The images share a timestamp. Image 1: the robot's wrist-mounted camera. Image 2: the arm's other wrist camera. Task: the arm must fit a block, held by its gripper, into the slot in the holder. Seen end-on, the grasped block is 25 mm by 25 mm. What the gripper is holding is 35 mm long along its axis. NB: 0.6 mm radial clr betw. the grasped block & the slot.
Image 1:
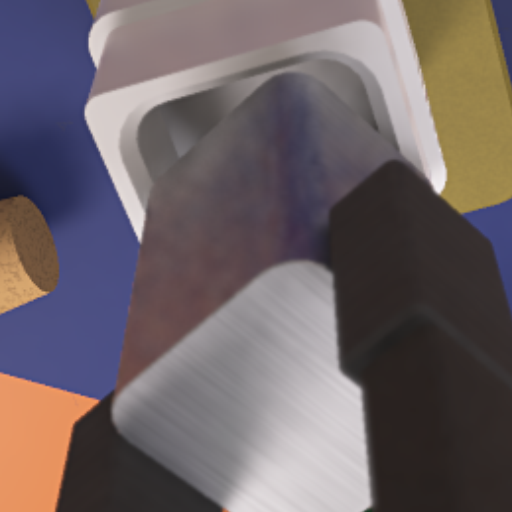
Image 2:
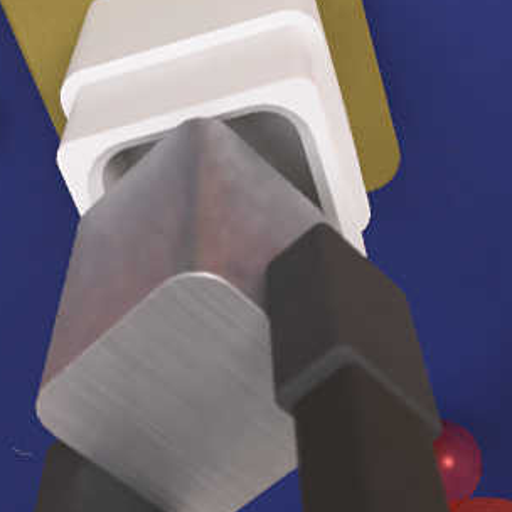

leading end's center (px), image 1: (292, 200)
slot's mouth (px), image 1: (273, 188)
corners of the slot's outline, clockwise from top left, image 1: (121, 120), (354, 54), (415, 252), (201, 308)
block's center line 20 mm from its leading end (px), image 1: (295, 310)
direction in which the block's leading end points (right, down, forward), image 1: [-0.02, -0.50, 0.87]
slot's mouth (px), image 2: (220, 223)
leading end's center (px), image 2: (203, 230)
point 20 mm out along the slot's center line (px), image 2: (220, 314)
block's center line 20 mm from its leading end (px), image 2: (200, 322)
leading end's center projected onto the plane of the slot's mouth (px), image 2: (203, 221)
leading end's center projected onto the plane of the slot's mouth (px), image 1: (292, 190)
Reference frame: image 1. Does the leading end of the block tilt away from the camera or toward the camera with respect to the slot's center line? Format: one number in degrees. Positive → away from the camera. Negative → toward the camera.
-1
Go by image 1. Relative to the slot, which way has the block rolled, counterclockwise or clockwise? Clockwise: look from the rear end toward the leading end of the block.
counterclockwise
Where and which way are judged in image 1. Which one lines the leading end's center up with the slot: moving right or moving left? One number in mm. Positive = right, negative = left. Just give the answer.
-2
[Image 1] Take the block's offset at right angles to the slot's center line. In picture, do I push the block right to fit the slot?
No
